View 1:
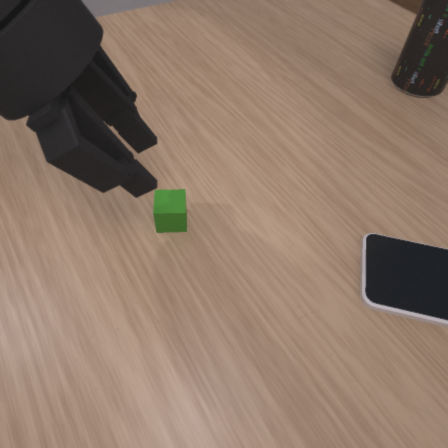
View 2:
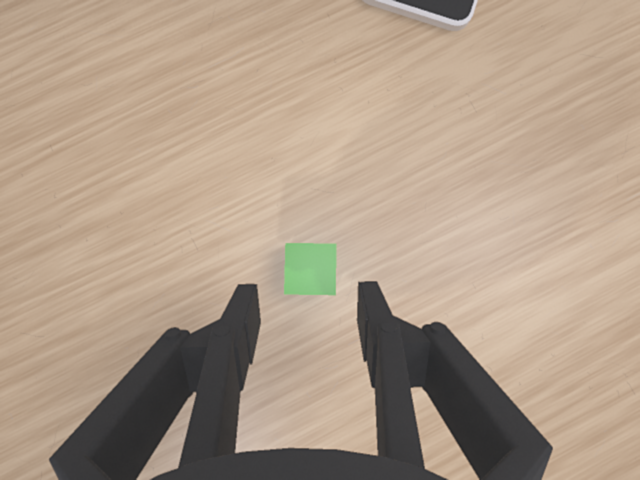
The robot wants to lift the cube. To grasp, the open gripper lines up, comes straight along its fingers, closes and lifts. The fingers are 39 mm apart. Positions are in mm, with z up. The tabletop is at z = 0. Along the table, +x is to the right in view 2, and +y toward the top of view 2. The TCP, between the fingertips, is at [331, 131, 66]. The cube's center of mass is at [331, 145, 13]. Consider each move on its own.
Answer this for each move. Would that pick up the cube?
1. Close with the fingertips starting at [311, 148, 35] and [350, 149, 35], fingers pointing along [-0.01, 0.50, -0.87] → No
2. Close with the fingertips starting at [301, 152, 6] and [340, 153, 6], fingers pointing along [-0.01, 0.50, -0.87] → No
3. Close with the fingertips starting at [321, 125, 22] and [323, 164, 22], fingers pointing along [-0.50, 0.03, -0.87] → Yes
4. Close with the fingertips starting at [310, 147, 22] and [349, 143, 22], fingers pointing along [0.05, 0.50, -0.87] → Yes
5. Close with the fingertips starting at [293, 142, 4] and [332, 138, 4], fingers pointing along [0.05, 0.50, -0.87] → No
